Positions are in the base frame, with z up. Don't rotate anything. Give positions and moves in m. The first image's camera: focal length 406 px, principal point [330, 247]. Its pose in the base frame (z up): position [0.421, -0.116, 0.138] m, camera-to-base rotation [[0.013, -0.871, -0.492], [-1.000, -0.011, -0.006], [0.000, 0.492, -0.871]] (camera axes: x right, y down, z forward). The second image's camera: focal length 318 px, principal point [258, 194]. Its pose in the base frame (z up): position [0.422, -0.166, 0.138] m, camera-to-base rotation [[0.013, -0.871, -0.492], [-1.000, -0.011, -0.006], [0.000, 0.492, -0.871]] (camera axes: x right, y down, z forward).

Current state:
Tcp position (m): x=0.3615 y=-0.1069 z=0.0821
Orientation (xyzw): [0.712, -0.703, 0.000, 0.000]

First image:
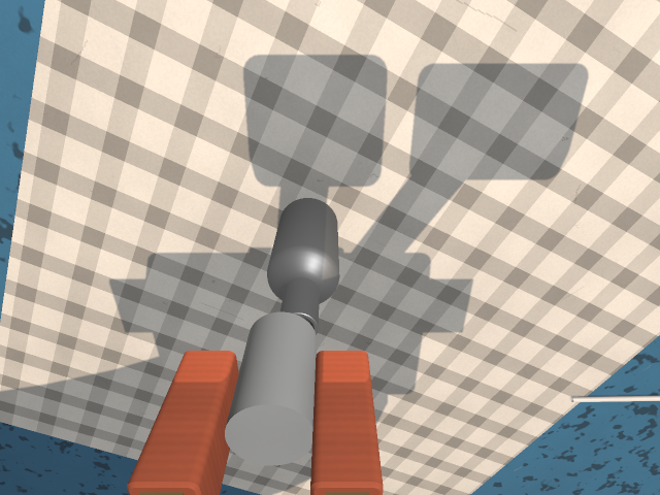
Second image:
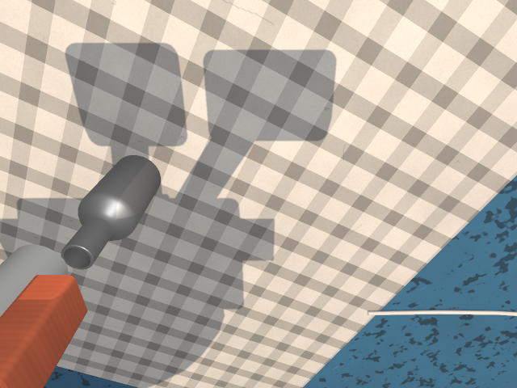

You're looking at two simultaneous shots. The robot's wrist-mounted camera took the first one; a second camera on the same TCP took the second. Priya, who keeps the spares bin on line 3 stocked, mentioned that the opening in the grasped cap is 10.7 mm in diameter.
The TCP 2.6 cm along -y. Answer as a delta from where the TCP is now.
x=0.0000 y=-0.0260 z=0.0000
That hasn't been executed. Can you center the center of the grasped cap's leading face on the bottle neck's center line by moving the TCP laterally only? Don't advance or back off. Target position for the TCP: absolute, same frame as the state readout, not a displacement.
x=0.3541 y=-0.1092 z=0.0821
